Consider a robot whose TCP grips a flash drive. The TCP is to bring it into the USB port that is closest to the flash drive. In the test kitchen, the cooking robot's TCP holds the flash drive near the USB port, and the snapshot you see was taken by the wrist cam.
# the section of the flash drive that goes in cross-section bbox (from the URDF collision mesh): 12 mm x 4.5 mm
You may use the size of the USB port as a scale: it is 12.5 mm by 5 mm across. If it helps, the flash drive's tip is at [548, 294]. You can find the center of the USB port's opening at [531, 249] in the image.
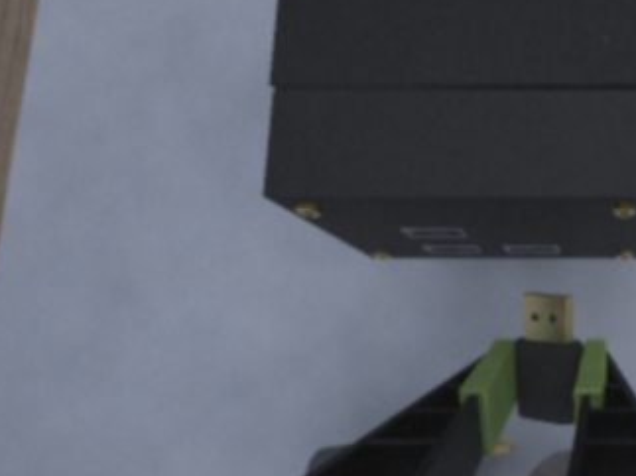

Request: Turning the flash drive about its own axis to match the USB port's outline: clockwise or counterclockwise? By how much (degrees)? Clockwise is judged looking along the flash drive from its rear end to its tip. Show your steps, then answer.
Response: Across its tip, its midline runs from [527, 292] to [569, 295]
Matched to the USB port, that would run from [524, 293] to [572, 294]
So it's rolled about 22° counterclockwise
Final answer: 22° clockwise
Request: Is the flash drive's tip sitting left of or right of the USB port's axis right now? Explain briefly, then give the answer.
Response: Tip at [548, 294], USB port at [531, 249]
Gap along the axis ≈ 12.3 mm
Pushed straight in, it lands at [549, 246]
Its miss has a component of 17.1 px right
Scale that way ≈ 3.97 px/mm
Offset = 17.1 / 3.97 = 4.3 mm
Final answer: right
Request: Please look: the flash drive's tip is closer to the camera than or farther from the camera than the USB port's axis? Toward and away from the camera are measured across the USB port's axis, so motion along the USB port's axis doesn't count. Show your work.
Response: Tip at [548, 294], USB port at [531, 249]
Gap along the axis ≈ 12.3 mm
Pushed straight in, it lands at [549, 246]
Its miss has a component of 3.4 px closer to the camera
Scale that way ≈ 1.15 px/mm
Offset = 3.4 / 1.15 = 3.0 mm
Final answer: closer
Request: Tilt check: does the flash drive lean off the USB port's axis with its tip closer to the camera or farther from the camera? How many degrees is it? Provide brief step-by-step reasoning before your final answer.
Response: If it were straight, the flash drive would be seen about 78° from end-on
It's seen about 98° from end-on
Its rear end leans 98 - 78 = 20° farther from the camera, so its tip points closer to the camera
Final answer: 20° closer
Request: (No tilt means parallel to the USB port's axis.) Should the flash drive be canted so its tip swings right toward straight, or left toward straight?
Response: Right
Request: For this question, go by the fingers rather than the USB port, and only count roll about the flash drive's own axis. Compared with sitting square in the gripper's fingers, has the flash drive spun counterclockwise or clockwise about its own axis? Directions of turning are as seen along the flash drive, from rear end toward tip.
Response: counterclockwise
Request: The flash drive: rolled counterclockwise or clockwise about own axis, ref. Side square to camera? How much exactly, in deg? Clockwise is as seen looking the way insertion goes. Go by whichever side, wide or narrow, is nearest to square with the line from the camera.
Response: 31° counterclockwise
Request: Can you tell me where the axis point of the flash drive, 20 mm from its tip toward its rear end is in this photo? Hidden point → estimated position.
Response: [549, 370]
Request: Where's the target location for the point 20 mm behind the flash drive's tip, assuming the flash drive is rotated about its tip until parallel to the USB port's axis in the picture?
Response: [546, 374]
